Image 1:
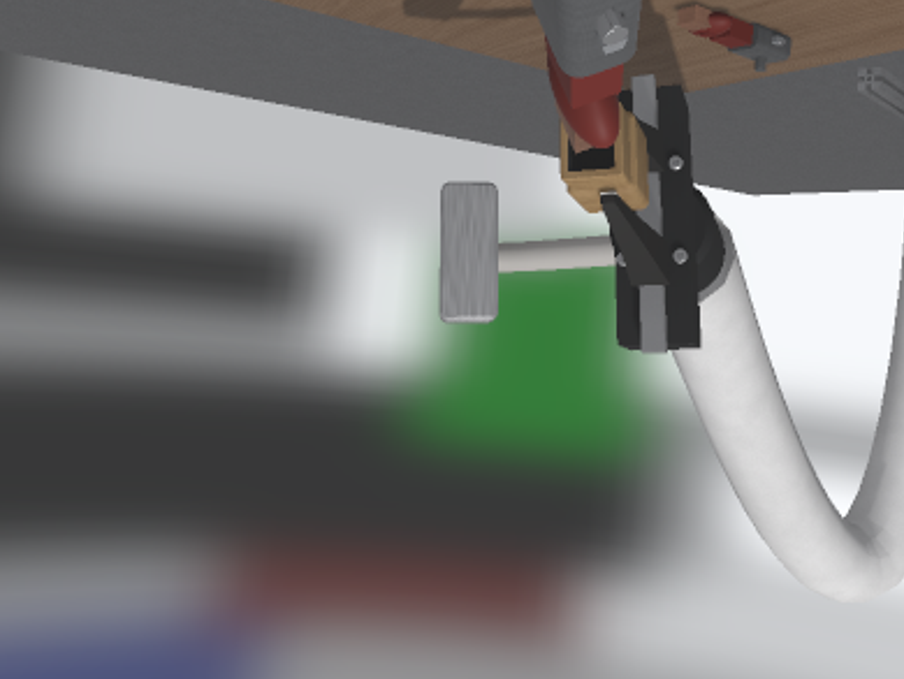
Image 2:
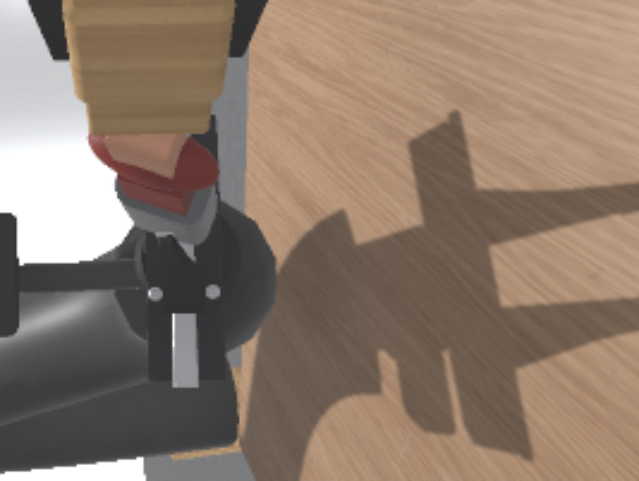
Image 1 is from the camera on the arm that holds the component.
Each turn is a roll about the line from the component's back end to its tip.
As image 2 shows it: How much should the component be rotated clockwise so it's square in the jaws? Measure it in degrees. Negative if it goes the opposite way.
-21

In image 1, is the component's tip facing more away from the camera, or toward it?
away

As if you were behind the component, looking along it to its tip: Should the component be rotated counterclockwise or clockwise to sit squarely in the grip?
clockwise

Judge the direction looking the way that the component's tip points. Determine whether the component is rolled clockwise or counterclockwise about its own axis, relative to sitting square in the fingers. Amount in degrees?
21 degrees counterclockwise

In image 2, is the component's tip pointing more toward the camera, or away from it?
toward
